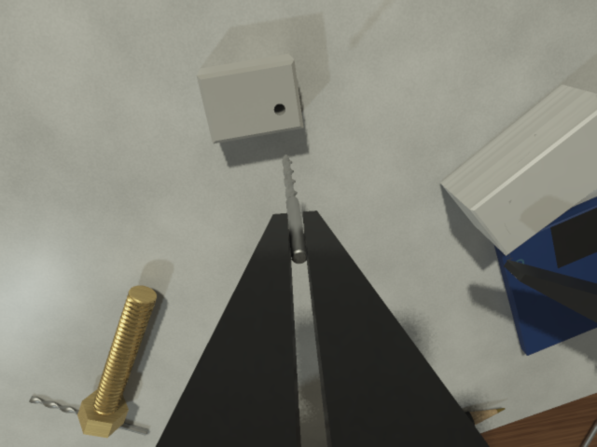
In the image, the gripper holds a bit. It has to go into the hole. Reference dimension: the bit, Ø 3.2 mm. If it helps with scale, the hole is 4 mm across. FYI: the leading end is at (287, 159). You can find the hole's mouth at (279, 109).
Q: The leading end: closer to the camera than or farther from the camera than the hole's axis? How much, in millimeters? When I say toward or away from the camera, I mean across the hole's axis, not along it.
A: farther, 10 mm
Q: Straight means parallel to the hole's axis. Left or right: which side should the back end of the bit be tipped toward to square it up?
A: Right
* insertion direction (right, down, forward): [-0.13, -0.45, 0.89]
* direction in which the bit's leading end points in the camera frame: [-0.06, -0.45, 0.89]
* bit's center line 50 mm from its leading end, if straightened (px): (311, 234)
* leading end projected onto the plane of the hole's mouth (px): (281, 140)
